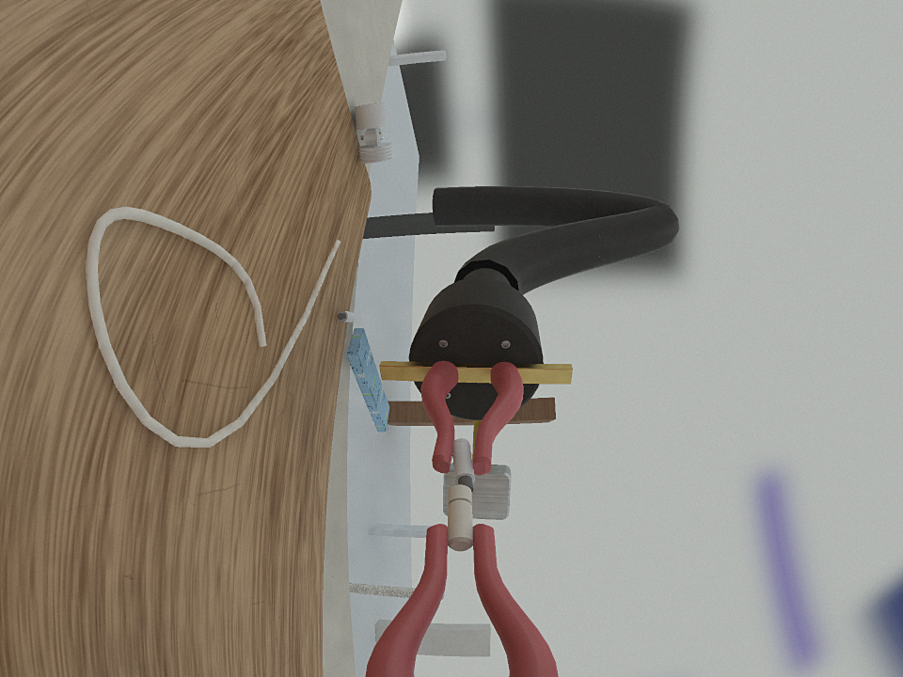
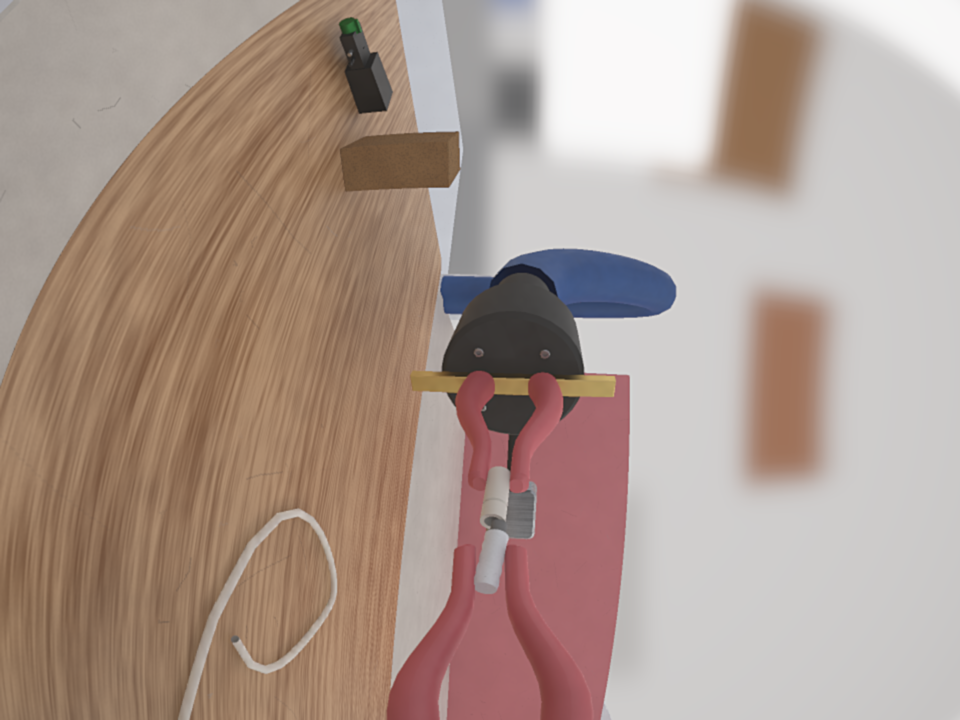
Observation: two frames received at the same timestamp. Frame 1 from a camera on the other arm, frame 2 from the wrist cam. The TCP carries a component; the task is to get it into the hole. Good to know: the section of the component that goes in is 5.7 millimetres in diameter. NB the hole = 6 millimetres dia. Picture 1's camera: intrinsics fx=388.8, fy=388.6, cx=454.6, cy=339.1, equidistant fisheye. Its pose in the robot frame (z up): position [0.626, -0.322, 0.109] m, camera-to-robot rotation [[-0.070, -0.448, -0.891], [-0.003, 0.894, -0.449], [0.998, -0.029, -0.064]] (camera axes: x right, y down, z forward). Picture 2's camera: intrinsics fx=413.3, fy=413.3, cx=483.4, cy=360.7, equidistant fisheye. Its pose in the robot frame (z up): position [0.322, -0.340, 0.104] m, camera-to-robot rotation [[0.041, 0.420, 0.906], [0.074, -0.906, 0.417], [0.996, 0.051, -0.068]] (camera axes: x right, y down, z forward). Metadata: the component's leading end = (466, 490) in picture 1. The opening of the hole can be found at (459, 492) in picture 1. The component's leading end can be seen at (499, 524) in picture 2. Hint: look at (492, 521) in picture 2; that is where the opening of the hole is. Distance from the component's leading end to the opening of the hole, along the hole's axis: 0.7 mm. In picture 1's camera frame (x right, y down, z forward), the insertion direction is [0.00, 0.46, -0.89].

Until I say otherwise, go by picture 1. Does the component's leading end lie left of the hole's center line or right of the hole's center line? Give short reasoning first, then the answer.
Tip at (466, 490), hole at (459, 492)
Gap along the axis ≈ 0.7 mm
Pushed straight in, it lands at (466, 491)
Its miss has a component of 6.6 px right
Scale that way ≈ 2.58 px/mm
Offset = 6.6 / 2.58 = 2.6 mm
=> right
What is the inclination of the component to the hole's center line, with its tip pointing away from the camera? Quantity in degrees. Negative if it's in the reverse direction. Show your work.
Tip at (466, 490)
20 mm back along its center line: (462, 455)
If it were straight, that would be at (465, 455)
The difference has a component of 0.6 px toward the camera
At about 1.65 px/mm, that's 0.6 / 1.65 = 0.4 mm
Its rear end leans asin(0.4 / 20) = 1° that way, so its tip points away from the camera
=> 1
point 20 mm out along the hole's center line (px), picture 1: (459, 457)
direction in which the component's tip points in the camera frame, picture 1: [0.07, 0.47, -0.88]
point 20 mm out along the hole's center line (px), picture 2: (485, 568)
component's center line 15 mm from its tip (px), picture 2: (491, 558)
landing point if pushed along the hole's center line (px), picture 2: (499, 522)
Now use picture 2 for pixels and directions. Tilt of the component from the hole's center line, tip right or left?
right
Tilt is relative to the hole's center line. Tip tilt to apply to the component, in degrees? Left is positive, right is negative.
+4°
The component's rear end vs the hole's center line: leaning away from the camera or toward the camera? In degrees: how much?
1 degree away
